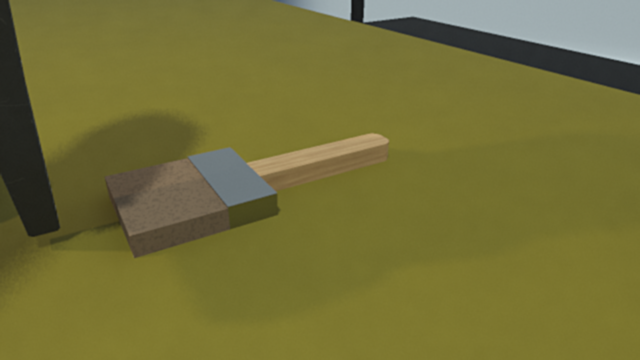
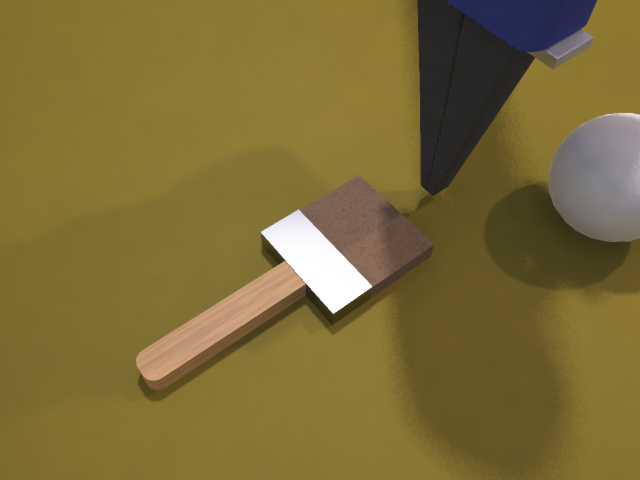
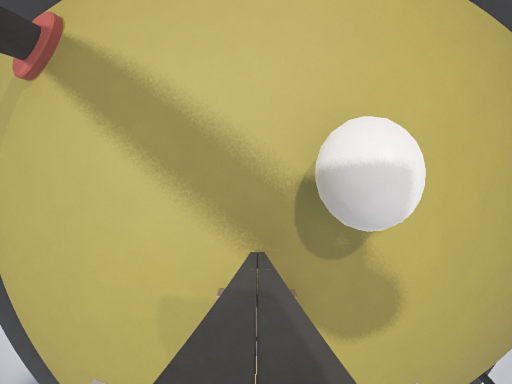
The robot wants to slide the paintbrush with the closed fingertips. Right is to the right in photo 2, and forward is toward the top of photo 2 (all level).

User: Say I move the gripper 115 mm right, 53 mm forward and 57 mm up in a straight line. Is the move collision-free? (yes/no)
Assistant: yes
